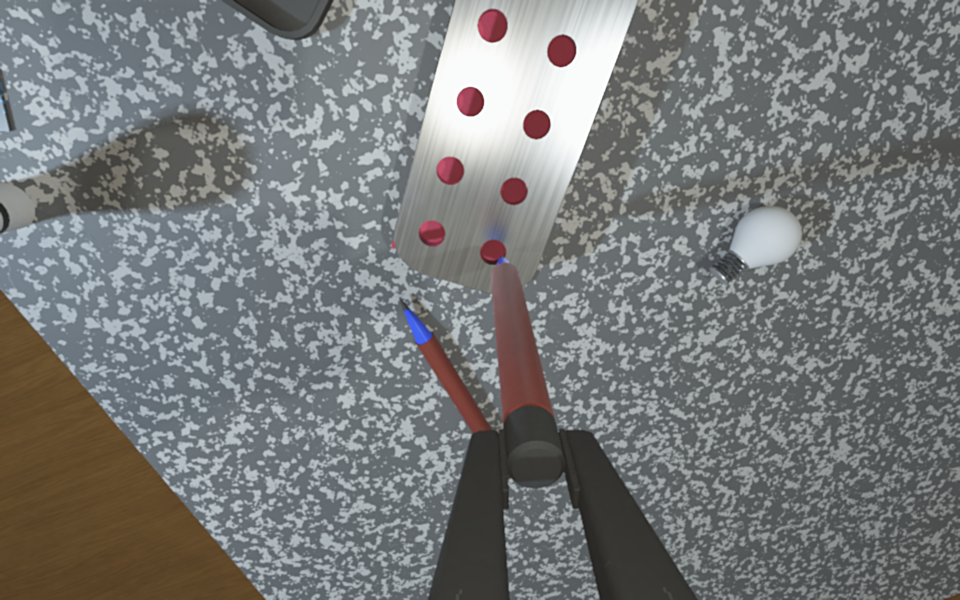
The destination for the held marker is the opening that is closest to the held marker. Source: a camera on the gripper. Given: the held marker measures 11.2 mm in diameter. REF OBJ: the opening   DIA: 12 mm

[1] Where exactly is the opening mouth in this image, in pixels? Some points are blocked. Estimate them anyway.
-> [493, 252]
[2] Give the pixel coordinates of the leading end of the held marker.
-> [501, 256]
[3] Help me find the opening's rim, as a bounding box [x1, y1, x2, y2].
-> [480, 239, 506, 265]
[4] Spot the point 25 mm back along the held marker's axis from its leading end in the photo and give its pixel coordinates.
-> [504, 275]
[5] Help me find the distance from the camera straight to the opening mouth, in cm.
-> 23.2 cm
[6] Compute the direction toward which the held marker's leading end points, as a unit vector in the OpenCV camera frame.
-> [-0.01, -0.37, 0.93]
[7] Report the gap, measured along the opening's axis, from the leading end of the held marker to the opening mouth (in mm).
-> 6.9
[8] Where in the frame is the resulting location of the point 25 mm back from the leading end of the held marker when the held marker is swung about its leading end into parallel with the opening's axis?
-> [504, 275]
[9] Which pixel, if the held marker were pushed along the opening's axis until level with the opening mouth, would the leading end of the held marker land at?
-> [501, 252]
